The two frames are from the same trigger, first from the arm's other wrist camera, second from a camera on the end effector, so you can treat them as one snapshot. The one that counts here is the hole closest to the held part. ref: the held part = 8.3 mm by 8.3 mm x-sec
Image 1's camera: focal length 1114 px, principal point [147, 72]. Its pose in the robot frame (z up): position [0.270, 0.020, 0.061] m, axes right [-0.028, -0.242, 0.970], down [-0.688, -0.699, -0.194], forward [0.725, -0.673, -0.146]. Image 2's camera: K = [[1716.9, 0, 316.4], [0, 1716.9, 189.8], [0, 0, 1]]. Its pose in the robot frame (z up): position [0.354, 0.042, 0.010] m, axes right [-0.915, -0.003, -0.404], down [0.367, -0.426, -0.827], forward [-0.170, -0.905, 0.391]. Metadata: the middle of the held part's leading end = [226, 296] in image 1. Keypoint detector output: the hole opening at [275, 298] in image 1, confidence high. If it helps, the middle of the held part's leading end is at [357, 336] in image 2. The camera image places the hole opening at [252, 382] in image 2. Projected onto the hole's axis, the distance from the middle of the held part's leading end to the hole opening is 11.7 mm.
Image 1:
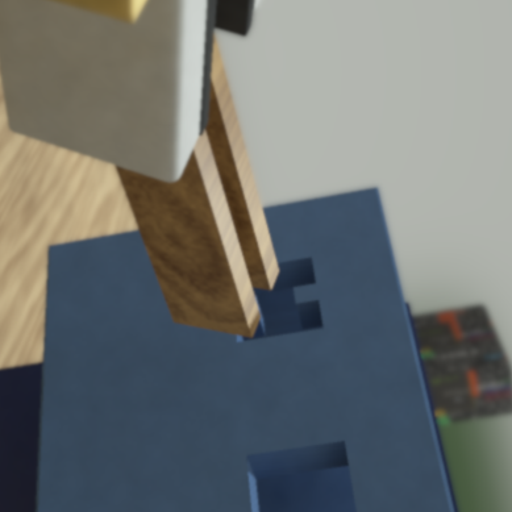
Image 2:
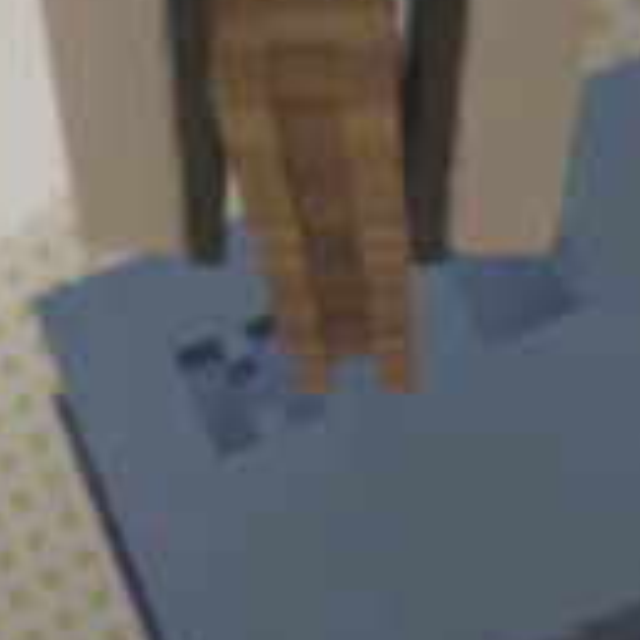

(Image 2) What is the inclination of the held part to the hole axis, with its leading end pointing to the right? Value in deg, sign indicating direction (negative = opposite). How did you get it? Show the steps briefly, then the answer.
Leading end at [357, 336]
30 mm back along its center line: [328, 161]
If it were straight, that would be at [367, 144]
The difference has a component of 39.6 px to the left
At about 18.39 px/mm, that's 39.6 / 18.39 = 2.2 mm
Its tail end leans asin(2.2 / 30) = 4° that way, so its leading end points to the right
=> 4
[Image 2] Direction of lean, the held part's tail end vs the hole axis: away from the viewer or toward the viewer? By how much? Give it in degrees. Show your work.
Leading end at [357, 336]
30 mm back along its center line: [328, 161]
If it were straight, that would be at [367, 144]
The difference has a component of 15.5 px toward the viewer
At about 16.48 px/mm, that's 15.5 / 16.48 = 0.9 mm
Its tail end leans asin(0.9 / 30) = 2° that way, so its leading end points away from the viewer
=> Toward, 2°
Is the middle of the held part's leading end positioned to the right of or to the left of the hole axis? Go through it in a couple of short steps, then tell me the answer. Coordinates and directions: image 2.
Leading end at [357, 336], hole at [252, 382]
Gap along the axis ≈ 11.7 mm
Pushed straight in, it lands at [354, 389]
Its miss has a component of 101.6 px to the right
Scale that way ≈ 13.07 px/mm
Offset = 101.6 / 13.07 = 7.8 mm
=> Right
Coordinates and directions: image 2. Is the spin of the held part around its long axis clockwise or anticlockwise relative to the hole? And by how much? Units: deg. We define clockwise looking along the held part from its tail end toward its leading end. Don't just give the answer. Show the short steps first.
Across its leading end, its midline runs from [298, 337] to [416, 334]
Matched to the hole, that would run from [303, 360] to [410, 312]
So it's rolled about 24° clockwise
=> Clockwise, 24°
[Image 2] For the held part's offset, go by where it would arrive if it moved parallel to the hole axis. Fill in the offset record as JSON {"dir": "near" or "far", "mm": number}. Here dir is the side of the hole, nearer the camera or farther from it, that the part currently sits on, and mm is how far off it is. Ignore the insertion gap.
{"dir": "near", "mm": 0.9}
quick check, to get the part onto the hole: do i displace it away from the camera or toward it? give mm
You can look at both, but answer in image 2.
away from the camera, 0.9 mm
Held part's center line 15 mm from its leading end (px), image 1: [193, 192]
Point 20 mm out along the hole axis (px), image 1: [241, 184]
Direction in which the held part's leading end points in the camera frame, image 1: [0.25, 0.75, 0.61]
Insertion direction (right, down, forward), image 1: [0.24, 0.70, 0.67]
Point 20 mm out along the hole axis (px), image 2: [241, 284]
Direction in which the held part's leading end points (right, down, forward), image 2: [0.07, 0.39, 0.92]
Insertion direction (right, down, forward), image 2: [0.00, 0.43, 0.90]
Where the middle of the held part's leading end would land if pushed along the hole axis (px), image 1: [248, 358]
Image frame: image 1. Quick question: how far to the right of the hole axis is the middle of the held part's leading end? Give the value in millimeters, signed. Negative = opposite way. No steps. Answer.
-4.8
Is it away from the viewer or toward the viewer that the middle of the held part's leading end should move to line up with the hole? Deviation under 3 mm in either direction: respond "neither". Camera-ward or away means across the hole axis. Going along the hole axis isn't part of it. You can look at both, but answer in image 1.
Away
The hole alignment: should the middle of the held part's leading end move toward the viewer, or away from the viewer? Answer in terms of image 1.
Away
